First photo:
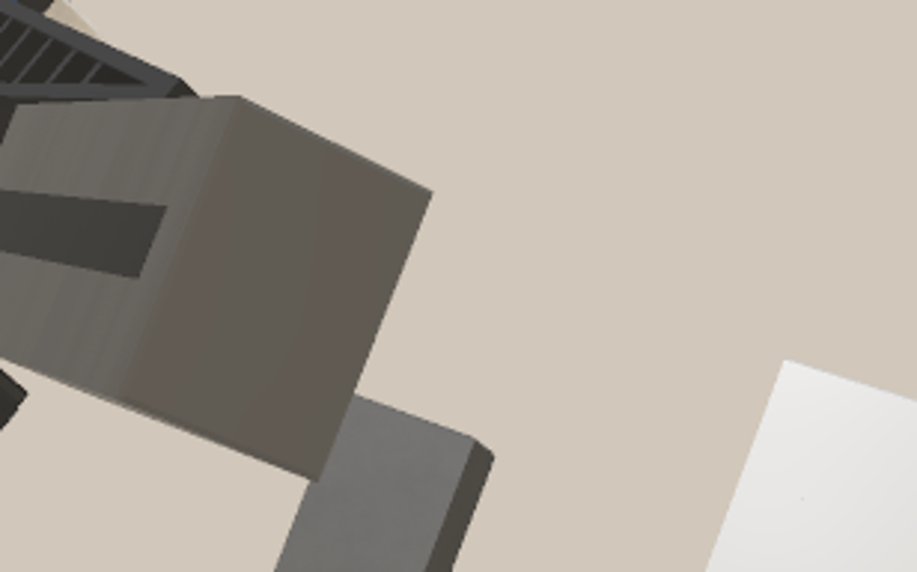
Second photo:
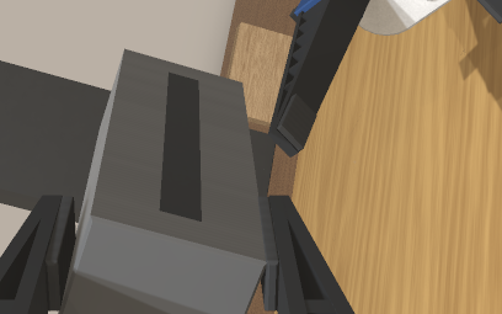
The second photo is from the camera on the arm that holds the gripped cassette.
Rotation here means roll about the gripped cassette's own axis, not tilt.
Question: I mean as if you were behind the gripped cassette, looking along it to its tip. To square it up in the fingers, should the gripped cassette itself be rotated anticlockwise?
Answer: Yes
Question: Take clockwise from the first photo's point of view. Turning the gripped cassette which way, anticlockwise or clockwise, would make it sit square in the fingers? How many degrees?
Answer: 17° clockwise
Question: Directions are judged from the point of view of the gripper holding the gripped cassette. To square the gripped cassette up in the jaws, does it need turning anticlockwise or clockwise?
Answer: Anticlockwise
